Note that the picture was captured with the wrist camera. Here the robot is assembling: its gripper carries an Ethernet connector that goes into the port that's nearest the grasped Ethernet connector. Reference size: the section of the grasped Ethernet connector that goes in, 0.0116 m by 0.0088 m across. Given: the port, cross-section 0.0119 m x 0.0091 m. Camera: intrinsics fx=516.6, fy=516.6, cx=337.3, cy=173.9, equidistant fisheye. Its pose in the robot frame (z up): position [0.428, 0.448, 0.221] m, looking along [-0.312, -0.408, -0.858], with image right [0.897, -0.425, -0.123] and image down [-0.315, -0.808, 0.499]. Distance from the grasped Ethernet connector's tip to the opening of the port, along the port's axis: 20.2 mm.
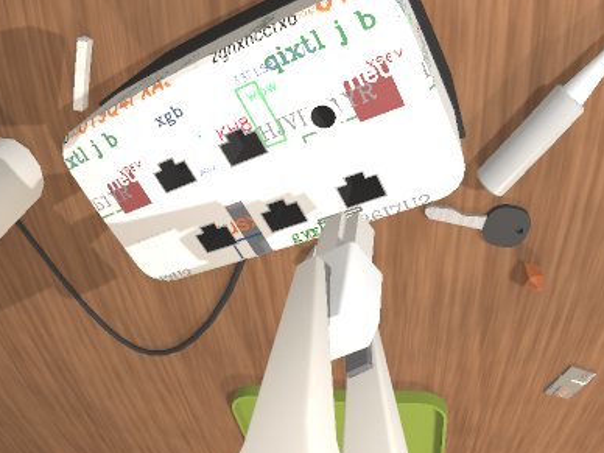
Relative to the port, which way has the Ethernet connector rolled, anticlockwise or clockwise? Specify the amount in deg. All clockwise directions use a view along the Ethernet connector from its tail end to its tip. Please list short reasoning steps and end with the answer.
Across its tip, its midline runs from (328, 240) to (366, 220)
Matched to the port, that would run from (325, 237) to (368, 223)
So it's rolled about 10° anticlockwise
So: Anticlockwise, 10°

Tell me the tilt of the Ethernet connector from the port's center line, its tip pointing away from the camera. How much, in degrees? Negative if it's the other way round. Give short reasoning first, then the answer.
Tip at (347, 230)
30 mm back along its center line: (333, 319)
If it were straight, that would be at (330, 319)
The difference has a component of 0.5 px nearer to the camera
At about 3.42 px/mm, that's 0.5 / 3.42 = 0.1 mm
Its tail end leans asin(0.1 / 30) = 0° that way
So: 0

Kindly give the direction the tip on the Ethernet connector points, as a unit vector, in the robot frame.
[-0.02, 0.01, -1.00]

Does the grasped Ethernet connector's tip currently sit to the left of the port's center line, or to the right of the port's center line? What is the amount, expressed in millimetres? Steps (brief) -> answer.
Tip at (347, 230), port at (361, 191)
Gap along the axis ≈ 20.2 mm
Pushed straight in, it lands at (355, 187)
Its miss has a component of 7.1 px to the left
Scale that way ≈ 3.61 px/mm
Offset = 7.1 / 3.61 = 2.0 mm
So: Left, 2.0 mm

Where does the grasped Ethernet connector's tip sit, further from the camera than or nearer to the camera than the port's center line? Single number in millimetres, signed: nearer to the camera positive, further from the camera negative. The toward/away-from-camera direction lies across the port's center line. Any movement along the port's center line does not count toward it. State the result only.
0.9

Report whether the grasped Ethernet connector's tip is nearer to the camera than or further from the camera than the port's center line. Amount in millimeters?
Nearer, 0.9 mm

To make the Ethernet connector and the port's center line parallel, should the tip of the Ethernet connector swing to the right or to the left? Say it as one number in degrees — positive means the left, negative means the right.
-1

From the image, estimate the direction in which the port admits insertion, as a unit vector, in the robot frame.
[0.00, 0.00, -1.00]

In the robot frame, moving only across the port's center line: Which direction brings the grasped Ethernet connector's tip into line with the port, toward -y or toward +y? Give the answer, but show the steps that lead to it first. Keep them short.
Move to the right ≈ 2.0 mm, along [0.84, -0.54, 0.00]
Move further from the camera ≈ 0.9 mm, along [-0.54, -0.84, 0.00]
y: 2.0 × -0.54 + 0.9 × -0.84 = -1.8 mm
So: -y

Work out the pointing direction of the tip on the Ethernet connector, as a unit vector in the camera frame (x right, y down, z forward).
[0.10, -0.50, 0.86]
